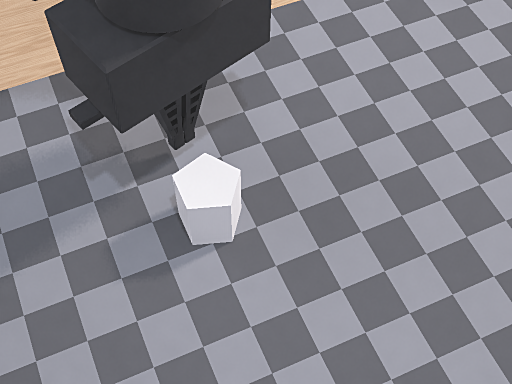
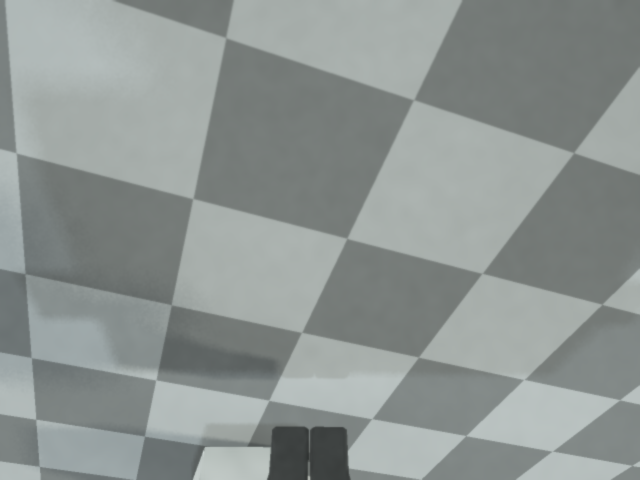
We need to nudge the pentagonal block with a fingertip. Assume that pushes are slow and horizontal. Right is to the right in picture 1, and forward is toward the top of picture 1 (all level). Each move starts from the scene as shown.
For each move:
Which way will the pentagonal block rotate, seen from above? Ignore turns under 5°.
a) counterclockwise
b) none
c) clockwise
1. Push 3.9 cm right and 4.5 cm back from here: c
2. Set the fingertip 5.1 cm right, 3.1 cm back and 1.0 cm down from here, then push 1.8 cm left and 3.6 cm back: c
